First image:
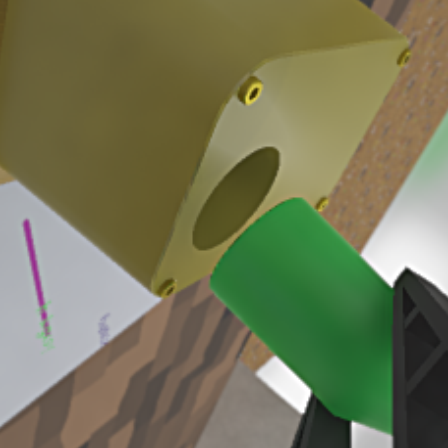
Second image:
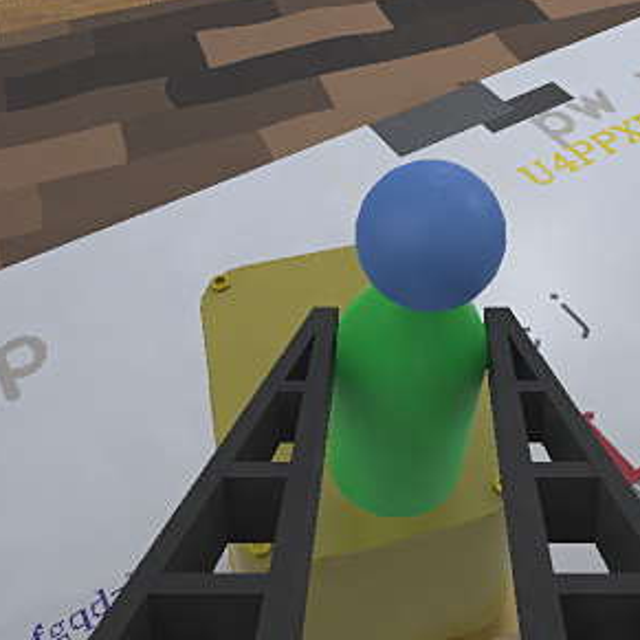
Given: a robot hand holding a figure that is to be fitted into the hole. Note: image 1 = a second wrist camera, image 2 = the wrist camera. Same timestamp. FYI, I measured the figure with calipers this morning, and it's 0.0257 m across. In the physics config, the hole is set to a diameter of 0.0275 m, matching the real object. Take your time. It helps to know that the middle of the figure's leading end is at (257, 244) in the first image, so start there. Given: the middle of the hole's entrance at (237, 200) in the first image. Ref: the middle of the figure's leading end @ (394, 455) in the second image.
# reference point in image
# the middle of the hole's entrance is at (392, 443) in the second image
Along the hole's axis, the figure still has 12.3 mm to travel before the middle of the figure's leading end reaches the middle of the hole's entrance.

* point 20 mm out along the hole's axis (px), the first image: (309, 258)
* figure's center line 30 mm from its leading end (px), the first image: (364, 351)
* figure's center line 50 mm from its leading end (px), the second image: (423, 276)
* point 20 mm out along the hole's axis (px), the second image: (391, 382)
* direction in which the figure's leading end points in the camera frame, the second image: [-0.10, 0.78, 0.62]
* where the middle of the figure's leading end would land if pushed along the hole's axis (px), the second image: (395, 491)
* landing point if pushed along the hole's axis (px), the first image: (210, 205)
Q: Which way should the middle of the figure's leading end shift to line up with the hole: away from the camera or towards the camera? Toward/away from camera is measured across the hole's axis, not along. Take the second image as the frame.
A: away
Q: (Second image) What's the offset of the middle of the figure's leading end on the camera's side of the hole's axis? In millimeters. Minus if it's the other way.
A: +10.9
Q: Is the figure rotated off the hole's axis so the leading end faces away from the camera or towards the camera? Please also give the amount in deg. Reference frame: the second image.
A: away, 1.2°
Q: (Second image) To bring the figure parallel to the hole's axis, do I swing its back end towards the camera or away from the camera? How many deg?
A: away, 1.2°
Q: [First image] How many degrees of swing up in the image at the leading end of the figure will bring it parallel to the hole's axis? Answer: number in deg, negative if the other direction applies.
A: -5.9
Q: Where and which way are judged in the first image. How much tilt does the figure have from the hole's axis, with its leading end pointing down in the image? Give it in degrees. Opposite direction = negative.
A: -5.9
